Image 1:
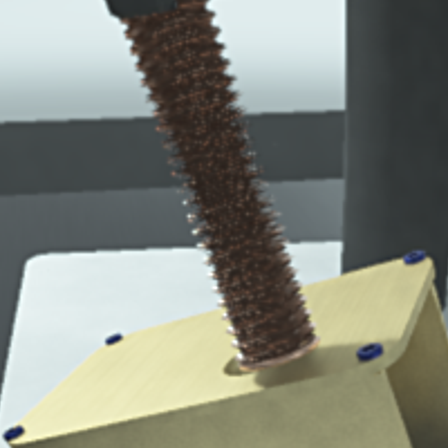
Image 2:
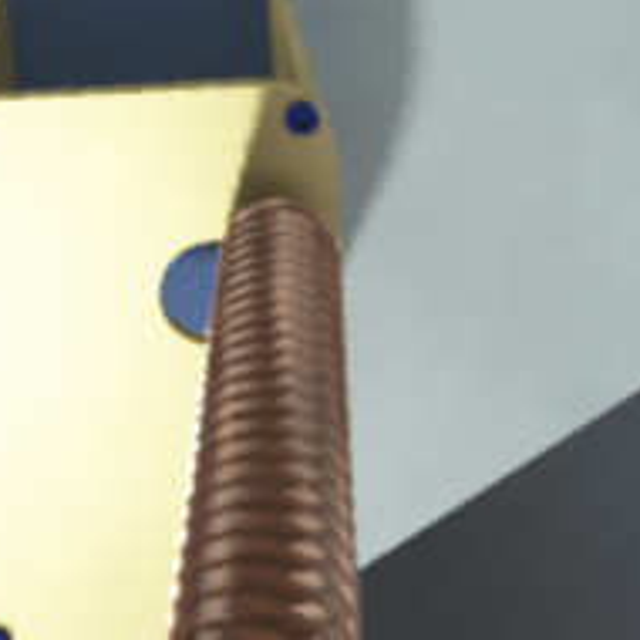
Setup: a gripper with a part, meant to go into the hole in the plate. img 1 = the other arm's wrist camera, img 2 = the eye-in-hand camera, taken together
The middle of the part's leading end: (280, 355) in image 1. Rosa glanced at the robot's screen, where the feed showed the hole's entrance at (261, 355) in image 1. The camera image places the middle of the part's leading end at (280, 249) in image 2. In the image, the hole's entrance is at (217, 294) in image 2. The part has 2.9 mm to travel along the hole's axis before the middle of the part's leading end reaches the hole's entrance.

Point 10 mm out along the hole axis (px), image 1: (246, 318)
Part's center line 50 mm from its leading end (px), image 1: (206, 134)
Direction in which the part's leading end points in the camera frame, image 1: [0.31, 0.91, 0.27]
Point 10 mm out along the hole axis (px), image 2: (219, 334)
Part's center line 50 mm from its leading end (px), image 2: (268, 512)
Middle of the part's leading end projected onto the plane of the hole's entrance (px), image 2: (278, 239)
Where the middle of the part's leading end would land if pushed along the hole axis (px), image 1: (284, 367)

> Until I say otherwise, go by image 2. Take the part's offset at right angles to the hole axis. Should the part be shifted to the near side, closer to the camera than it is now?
No

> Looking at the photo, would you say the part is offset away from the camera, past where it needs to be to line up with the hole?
No

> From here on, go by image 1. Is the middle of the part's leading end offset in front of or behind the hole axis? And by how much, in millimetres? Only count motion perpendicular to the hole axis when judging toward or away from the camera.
In front, 13.9 mm

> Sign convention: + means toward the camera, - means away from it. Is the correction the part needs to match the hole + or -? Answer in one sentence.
The correction is -.
